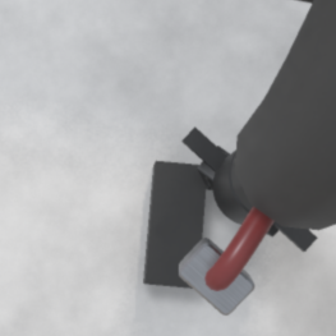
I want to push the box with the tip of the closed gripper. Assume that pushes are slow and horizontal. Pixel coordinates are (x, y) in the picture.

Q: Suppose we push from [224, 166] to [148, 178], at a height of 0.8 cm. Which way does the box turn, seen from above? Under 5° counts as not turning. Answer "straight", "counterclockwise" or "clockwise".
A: counterclockwise
